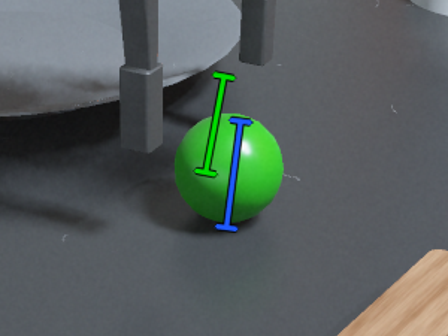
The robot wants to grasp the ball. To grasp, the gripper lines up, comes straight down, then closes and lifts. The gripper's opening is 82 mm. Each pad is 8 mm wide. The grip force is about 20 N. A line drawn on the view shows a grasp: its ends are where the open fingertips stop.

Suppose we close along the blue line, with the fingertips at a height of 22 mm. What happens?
It's held firmly, and lifts cleanly.
